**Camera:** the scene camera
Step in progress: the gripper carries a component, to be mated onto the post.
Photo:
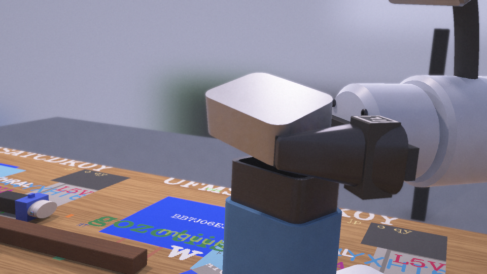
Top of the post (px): [285, 164]

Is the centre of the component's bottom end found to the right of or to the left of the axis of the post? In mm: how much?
10.9 mm left

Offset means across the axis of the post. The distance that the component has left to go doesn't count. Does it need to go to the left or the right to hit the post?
right
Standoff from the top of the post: 19.3 mm
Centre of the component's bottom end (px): [268, 134]

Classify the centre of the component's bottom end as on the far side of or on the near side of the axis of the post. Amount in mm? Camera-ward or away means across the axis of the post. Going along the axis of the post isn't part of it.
Can't tell exactly from this view: probably between 19.0 mm to the near side and 8.0 mm to the near side. I'd look again from closer, or from another side.

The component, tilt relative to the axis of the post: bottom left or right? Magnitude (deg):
3° right

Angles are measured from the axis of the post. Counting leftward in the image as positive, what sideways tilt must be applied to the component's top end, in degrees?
-3°

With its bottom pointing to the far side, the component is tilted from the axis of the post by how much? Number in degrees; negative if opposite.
+18

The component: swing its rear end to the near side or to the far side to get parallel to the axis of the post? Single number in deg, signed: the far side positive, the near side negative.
+18
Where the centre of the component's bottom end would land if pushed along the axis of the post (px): [266, 168]

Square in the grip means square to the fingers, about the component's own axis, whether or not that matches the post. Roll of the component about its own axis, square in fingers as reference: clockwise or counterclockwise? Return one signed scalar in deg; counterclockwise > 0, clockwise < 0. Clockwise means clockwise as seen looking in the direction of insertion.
+23
